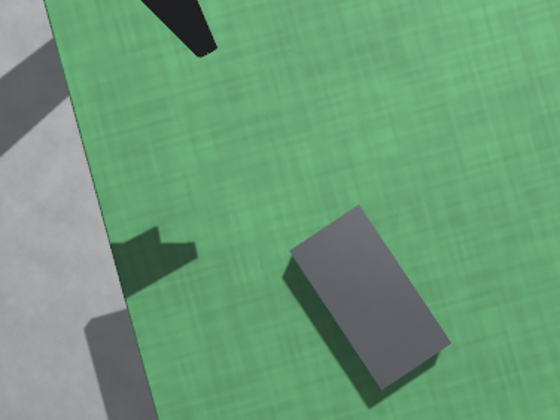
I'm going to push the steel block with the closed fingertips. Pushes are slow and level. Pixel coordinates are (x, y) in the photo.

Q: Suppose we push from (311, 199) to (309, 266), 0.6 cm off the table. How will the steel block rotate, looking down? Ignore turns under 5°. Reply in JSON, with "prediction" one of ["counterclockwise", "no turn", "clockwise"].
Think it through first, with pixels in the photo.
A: In the photo, it goes mostly down.
The center of mass is at (370, 294).
The push's line passes left of the center of mass.
Pushing down, left of the center of mass, turns it counterclockwise.
Answer: {"prediction": "counterclockwise"}
